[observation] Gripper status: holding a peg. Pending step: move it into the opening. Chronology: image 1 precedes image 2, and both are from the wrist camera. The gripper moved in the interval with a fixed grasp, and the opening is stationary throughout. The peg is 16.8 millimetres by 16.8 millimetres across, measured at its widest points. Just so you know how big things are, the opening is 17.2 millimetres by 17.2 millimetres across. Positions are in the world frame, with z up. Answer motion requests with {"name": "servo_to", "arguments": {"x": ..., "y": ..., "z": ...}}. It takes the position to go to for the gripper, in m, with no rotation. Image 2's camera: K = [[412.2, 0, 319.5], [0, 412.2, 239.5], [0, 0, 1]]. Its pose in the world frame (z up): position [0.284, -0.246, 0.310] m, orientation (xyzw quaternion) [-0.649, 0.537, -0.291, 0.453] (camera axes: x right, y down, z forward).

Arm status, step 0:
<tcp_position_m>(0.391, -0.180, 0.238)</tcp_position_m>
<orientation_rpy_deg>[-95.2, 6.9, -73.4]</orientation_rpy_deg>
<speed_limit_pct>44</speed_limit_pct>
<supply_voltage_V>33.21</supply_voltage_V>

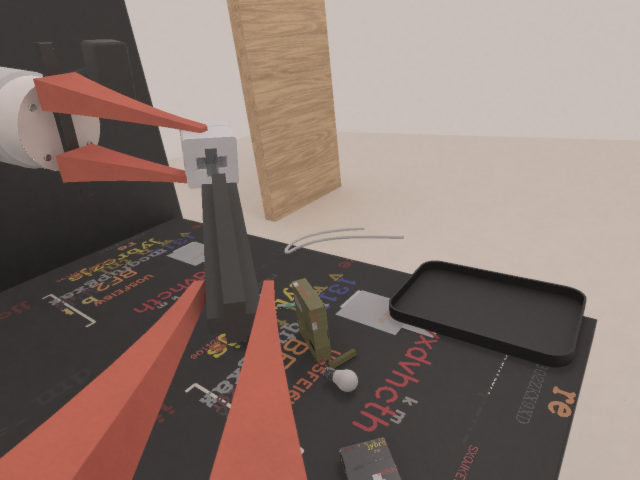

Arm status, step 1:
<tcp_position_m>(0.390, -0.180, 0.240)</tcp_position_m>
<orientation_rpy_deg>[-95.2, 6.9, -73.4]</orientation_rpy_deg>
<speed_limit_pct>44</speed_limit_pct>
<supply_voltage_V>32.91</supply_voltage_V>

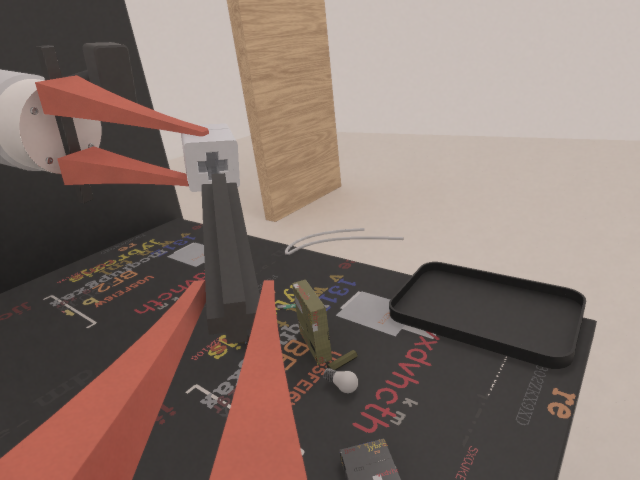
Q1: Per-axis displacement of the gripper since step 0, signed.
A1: (-0.001, 0.000, 0.002)
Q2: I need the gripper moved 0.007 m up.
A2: {"name": "servo_to", "arguments": {"x": 0.390, "y": -0.180, "z": 0.247}}
